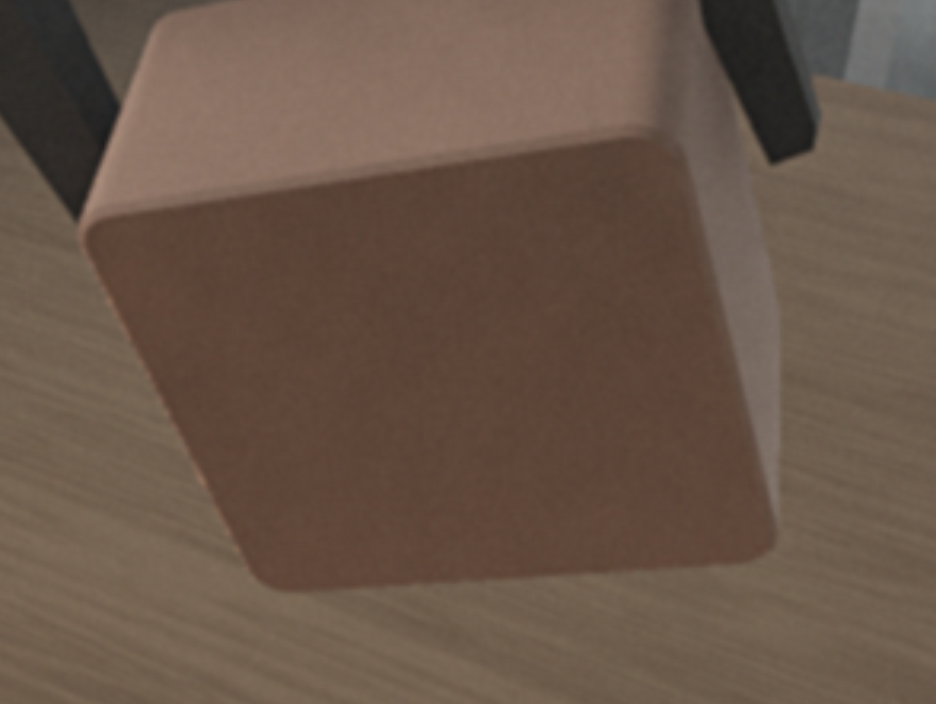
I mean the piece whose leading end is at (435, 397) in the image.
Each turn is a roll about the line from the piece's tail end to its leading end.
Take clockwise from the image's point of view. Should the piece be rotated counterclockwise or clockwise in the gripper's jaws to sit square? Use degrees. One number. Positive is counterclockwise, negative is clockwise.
14.5
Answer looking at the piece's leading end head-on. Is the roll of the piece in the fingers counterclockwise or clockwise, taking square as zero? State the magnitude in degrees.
clockwise, 14.5°
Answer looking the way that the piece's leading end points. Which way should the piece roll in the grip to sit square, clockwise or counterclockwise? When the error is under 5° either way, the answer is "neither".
clockwise
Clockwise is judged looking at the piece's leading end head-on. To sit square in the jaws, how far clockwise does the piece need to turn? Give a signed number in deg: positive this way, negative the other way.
-14.5
